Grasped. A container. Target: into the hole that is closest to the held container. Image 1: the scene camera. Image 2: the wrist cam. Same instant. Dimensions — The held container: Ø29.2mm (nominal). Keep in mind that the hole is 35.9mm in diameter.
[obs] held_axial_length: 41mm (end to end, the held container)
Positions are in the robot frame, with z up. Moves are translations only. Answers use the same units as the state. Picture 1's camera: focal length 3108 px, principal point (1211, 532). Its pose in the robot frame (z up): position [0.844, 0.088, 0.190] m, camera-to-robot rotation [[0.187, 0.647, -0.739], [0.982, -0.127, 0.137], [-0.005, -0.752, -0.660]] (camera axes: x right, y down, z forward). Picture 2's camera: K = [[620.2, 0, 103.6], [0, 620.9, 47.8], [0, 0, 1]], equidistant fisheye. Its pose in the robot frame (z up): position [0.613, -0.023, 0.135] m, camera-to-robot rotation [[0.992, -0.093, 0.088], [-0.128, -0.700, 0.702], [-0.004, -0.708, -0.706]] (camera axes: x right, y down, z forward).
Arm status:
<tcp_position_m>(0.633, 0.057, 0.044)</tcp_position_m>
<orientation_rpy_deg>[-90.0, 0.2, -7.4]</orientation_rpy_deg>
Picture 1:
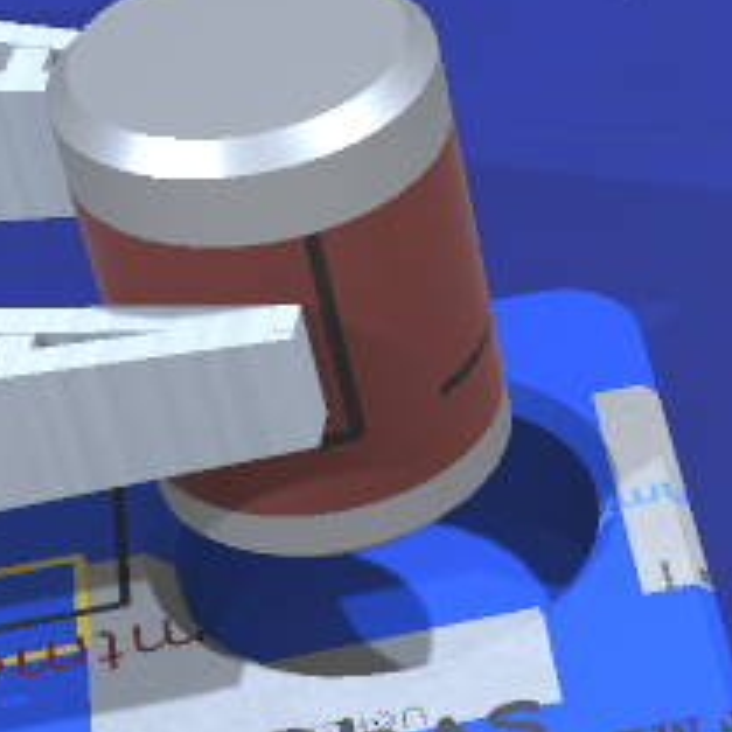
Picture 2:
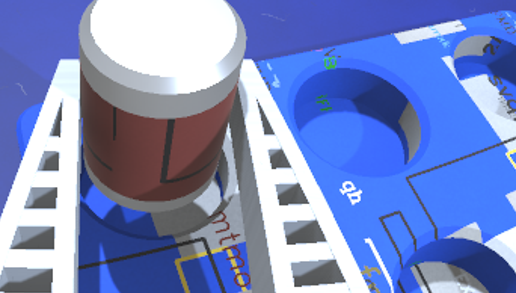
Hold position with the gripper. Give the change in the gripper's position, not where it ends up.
(0.000, 0.000, 0.000)
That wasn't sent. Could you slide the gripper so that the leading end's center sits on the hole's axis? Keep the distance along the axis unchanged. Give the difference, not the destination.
(0.001, 0.003, 0.000)
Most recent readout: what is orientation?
[-90.0, 0.2, -7.4]
